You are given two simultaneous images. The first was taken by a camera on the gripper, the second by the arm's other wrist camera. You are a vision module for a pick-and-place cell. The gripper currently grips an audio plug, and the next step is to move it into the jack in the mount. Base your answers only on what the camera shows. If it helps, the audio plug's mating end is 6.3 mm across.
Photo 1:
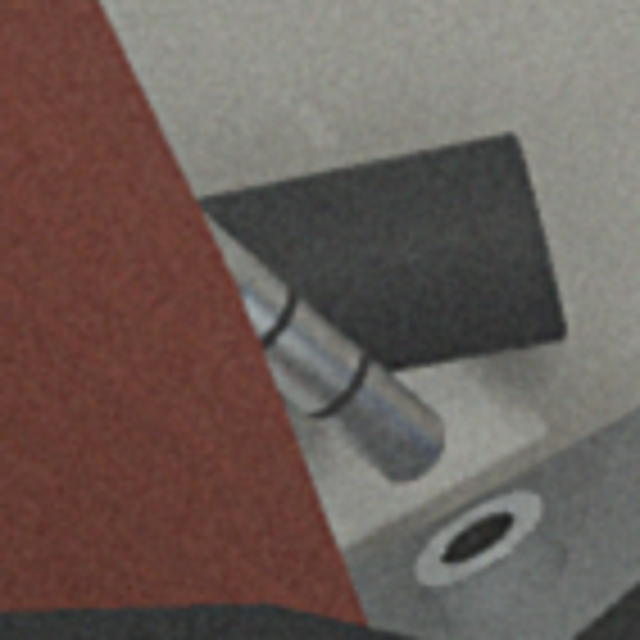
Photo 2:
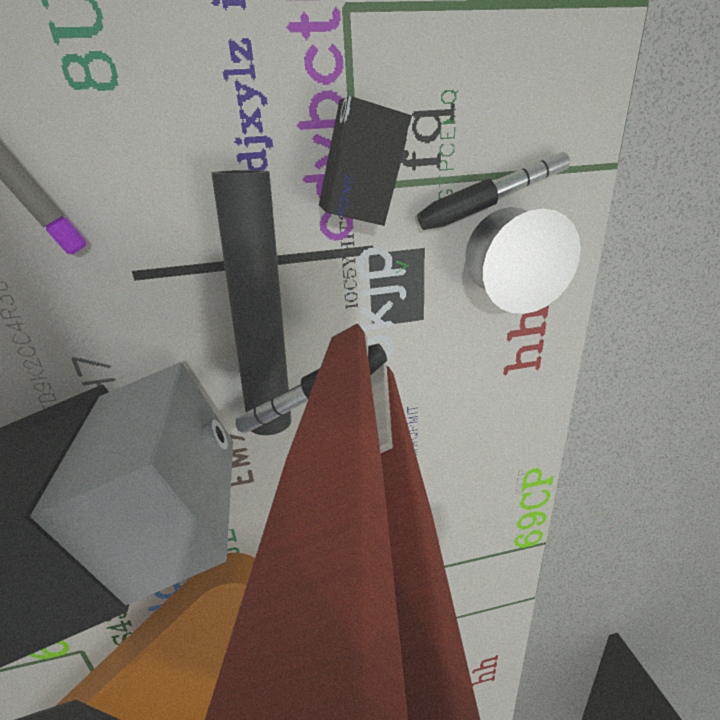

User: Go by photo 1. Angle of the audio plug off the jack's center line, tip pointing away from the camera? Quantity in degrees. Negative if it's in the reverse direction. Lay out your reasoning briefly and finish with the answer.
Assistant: If it were straight, the audio plug would be seen about 72° from end-on
It's seen about 61° from end-on
Its tail end leans 72 - 61 = 11° closer to the camera, so its tip points farther from the camera
So: 11
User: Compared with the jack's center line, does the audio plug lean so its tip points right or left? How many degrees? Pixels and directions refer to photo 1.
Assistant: right, 15°
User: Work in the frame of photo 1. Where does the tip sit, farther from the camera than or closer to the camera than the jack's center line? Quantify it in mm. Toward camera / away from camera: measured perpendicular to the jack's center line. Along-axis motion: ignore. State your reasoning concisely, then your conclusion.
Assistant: Photo 1: tip at [423, 456], jack at [477, 538]
Photo 2: tip at [239, 426], jack at [219, 434]
Let g be the gap along the axis, d the offset away from photo 1's camera, and s the offset to the right in photo 1
s ≈ 0.1 mm
In photo 1 it looks 6.9 mm out along the axis: 0.94 g + 0.35 d = 6.9
In photo 2 it looks 0.1 mm across the axis (down is positive): -0.66 d + 0.75 s = 0.1
Solving: g = 7.4 mm, d = 0.0 mm
So: 0.0 mm
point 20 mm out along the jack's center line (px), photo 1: [330, 318]
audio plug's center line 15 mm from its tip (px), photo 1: [281, 336]
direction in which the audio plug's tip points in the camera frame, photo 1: [0.75, 0.64, 0.17]
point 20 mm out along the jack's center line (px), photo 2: [272, 411]
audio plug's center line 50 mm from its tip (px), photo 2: [360, 363]
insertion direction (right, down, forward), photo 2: [-0.92, 0.39, -0.03]
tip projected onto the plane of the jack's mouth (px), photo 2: [219, 434]
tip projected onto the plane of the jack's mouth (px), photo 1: [478, 538]
